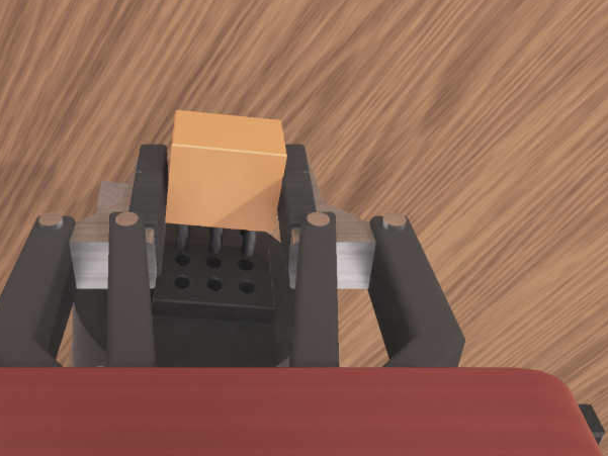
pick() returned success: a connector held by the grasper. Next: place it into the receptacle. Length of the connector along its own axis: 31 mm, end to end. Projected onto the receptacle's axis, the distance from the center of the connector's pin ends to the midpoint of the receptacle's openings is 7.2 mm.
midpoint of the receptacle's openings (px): (214, 272)
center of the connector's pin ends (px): (214, 239)
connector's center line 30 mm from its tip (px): (228, 133)
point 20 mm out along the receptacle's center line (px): (225, 211)
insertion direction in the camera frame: [-0.13, 0.78, 0.61]
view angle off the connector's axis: 54 degrees
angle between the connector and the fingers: 93 degrees
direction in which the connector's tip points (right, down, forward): [-0.11, 0.84, 0.54]
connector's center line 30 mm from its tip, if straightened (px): (231, 139)
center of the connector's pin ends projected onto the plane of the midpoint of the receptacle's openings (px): (211, 261)

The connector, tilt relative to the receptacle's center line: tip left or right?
right

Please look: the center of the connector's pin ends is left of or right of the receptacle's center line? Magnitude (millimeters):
left, 1.3 mm

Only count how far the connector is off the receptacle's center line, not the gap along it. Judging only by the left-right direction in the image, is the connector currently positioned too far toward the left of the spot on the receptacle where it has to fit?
Yes

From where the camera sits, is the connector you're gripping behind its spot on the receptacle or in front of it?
Behind

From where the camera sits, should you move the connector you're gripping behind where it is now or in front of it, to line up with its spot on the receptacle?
In front

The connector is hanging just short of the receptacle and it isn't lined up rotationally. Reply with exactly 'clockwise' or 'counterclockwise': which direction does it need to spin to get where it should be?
counterclockwise

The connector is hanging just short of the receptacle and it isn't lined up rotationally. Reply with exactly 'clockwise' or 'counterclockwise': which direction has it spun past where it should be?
clockwise

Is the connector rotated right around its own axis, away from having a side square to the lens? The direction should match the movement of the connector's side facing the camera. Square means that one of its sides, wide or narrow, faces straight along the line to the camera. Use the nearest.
yes

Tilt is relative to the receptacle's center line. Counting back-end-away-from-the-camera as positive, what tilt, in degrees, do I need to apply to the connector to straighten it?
-5 degrees
